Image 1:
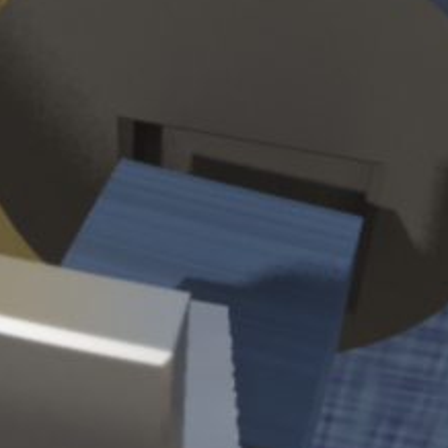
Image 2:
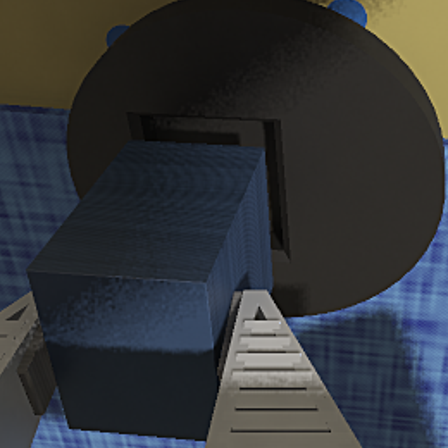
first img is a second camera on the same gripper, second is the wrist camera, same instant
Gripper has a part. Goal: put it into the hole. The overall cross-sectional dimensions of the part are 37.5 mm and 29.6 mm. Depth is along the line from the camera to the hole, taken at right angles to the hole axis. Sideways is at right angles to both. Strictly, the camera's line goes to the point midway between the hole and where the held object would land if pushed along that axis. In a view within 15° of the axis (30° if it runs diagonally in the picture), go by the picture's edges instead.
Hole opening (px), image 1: [242, 222]
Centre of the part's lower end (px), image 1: [234, 256]
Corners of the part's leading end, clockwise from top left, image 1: [122, 157], [363, 216], [338, 344], [125, 290]
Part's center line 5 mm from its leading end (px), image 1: [225, 278]
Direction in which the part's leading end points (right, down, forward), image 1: [0.11, -0.60, 0.80]
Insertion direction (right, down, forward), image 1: [0.02, -0.61, 0.79]
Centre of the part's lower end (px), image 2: [204, 215]
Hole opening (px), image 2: [213, 192]
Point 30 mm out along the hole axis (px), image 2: [173, 285]
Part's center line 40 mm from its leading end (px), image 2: [138, 348]
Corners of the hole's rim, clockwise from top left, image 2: [136, 120], [272, 126], [282, 256], [162, 248]
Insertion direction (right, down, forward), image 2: [0.09, -0.53, 0.84]
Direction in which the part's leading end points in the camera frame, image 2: [0.09, -0.46, 0.88]
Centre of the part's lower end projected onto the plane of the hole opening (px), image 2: [214, 192]
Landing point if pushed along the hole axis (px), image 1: [243, 221]
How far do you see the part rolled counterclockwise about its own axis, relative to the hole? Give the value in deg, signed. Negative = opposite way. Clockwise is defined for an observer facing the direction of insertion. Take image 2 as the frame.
0.0
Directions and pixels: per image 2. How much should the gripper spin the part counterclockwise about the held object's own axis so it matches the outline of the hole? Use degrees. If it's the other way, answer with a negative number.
0.0
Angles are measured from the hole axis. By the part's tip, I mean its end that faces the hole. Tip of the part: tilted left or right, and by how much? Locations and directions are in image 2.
Right by 2.4°
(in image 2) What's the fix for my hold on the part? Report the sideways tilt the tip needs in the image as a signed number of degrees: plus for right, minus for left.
-2.4°
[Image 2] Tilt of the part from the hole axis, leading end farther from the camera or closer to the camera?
Farther
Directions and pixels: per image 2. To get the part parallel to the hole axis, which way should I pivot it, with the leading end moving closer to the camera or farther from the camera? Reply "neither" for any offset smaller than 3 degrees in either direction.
Closer
